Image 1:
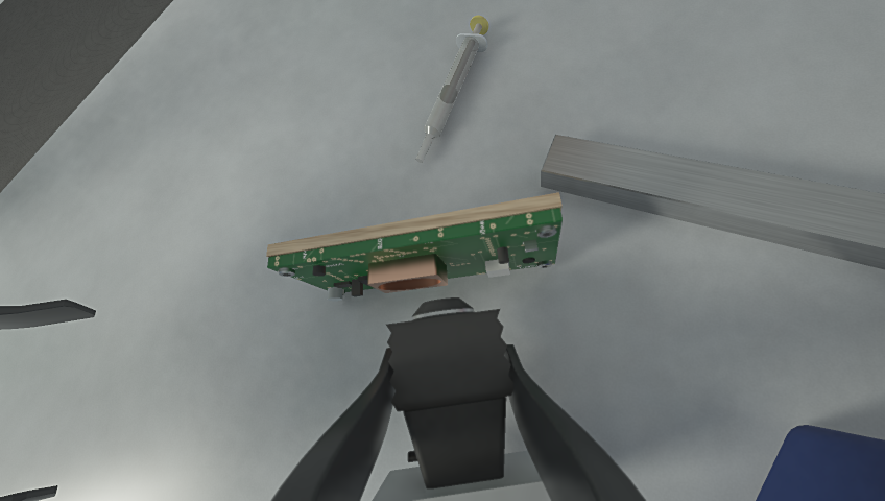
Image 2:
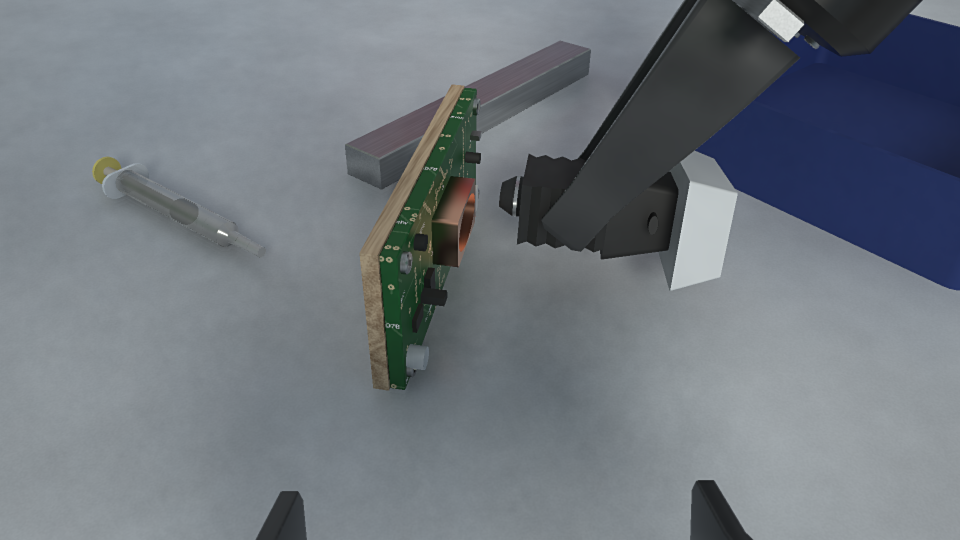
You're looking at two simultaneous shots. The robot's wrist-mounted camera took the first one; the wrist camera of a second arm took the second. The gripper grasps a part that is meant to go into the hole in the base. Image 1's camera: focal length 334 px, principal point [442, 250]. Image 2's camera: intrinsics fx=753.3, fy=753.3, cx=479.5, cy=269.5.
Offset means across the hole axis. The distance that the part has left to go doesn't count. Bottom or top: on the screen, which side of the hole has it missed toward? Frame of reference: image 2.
top
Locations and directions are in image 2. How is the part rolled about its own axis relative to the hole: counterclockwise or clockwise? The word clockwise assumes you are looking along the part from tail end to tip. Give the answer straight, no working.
Clockwise
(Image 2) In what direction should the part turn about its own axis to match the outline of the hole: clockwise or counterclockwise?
Counterclockwise
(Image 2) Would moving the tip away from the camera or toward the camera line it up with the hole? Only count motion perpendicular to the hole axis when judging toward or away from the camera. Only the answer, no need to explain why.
Toward
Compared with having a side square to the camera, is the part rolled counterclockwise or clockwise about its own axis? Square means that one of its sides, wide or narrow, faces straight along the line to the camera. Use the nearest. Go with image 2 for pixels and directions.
Counterclockwise
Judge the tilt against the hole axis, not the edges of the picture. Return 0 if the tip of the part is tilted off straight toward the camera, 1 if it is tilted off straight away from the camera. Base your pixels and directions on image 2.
0
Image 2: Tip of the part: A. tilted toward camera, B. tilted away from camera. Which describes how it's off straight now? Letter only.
A
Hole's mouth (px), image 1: [409, 284]
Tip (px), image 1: [441, 300]
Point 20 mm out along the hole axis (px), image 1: [410, 331]
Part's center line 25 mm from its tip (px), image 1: [449, 364]
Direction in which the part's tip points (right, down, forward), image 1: [-0.13, -0.93, 0.34]
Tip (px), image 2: [501, 194]
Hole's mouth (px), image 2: [467, 221]
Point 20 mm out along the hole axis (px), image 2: [522, 228]
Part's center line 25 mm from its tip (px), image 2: [569, 200]
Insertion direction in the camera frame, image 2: [-0.98, -0.12, 0.14]
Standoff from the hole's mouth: 9.7 mm
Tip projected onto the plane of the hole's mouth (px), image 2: [475, 191]
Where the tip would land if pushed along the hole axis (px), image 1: [439, 278]
